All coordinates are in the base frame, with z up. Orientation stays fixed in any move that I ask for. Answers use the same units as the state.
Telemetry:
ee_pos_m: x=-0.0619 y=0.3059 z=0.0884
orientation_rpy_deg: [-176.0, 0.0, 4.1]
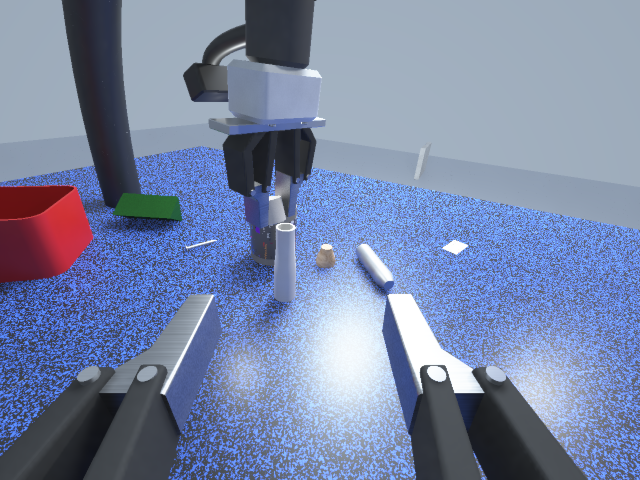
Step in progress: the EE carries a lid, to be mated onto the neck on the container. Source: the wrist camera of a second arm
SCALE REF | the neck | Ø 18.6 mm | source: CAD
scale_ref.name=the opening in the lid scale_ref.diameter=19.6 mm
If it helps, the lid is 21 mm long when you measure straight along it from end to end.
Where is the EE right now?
x=-0.0619 y=0.3059 z=0.0884
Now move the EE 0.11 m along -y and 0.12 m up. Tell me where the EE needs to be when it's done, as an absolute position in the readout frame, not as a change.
x=-0.0619 y=0.1959 z=0.2084
